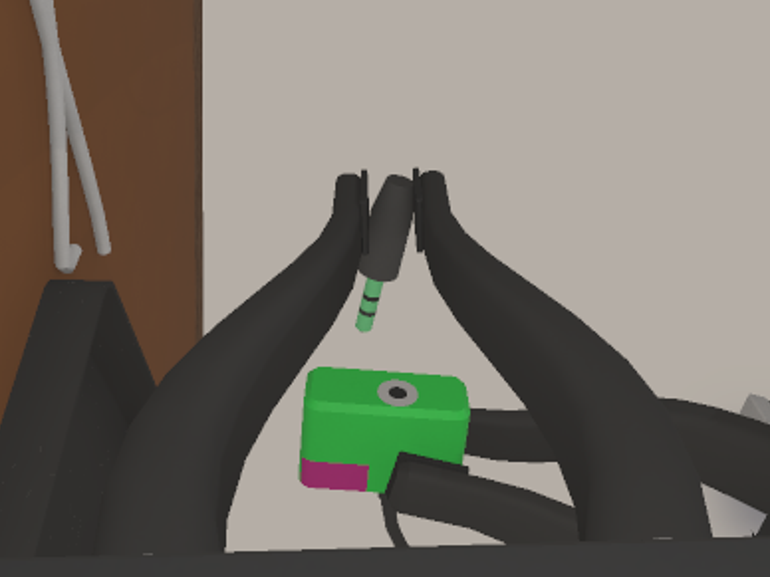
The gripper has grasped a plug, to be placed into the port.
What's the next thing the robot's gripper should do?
Swing the plug's rear end 7.5° left, pivoting on its tip. Shift the plug 0.0086 m right and 0.0034 m toward the camera. Then guide it straight in.
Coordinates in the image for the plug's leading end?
(362, 329)
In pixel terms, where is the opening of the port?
(397, 393)
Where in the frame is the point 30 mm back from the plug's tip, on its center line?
(395, 200)
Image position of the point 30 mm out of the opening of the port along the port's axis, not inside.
(412, 265)
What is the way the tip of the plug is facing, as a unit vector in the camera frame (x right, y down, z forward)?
[-0.22, 0.92, 0.31]
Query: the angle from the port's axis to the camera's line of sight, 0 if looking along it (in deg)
52.8°
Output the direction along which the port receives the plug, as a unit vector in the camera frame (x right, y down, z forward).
[-0.09, 0.94, 0.32]
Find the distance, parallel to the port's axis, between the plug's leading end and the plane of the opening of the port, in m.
0.0122 m
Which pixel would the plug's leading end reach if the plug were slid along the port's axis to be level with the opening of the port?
(358, 378)
